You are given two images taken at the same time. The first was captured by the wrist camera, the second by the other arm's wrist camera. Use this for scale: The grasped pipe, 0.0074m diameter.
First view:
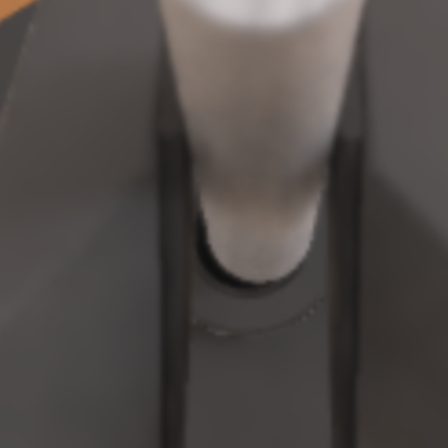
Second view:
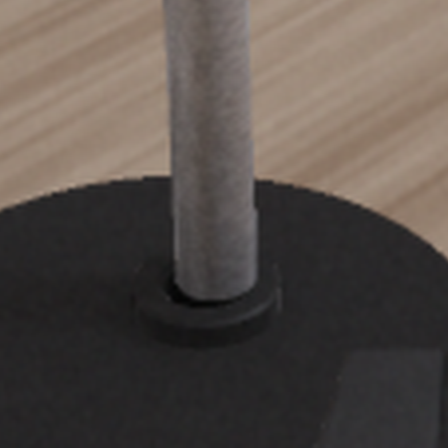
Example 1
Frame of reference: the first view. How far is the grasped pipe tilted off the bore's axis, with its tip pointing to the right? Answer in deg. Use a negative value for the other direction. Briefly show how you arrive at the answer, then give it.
Tip at (260, 228)
50 mm back along its center line: (260, 150)
If it were straight, that would be at (260, 150)
The difference has a component of 0.0 px to the left
At about 18.16 px/mm, that's 0.0 / 18.16 = 0.0 mm
Its rear end leans asin(0.0 / 50) = 0° that way
Answer: 0
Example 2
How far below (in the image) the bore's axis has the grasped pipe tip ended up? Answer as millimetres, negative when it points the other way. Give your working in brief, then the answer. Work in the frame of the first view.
Tip at (260, 228), bore at (247, 234)
Gap along the axis ≈ 0.1 mm
Pushed straight in, it lands at (260, 229)
Its miss has a component of 5.6 px toward the top of the picture
Scale that way ≈ 14.15 px/mm
Offset = 5.6 / 14.15 = 0.4 mm
Answer: -0.4
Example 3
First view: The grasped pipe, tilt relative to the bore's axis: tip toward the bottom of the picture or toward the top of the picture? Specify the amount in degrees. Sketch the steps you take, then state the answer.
Tip at (260, 228)
50 mm back along its center line: (260, 150)
If it were straight, that would be at (260, 150)
The difference has a component of 0.0 px toward the top of the picture
At about 18.37 px/mm, that's 0.0 / 18.37 = 0.0 mm
Its rear end leans asin(0.0 / 50) = 0° that way
Answer: 0 degrees
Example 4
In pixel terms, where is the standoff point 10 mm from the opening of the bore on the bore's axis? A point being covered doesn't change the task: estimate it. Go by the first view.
(246, 222)
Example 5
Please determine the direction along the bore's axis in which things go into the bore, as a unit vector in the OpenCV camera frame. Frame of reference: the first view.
[-0.01, 0.29, 0.96]
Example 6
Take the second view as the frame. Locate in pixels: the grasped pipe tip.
(216, 277)
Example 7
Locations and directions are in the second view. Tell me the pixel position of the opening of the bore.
(205, 279)
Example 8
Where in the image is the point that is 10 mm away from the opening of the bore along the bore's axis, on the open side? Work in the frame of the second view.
(202, 189)
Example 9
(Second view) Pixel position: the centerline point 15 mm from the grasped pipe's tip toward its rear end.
(211, 140)
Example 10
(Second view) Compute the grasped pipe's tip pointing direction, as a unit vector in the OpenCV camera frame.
[-0.03, 0.86, 0.51]
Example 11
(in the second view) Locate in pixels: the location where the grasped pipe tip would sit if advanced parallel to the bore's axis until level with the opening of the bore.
(216, 278)
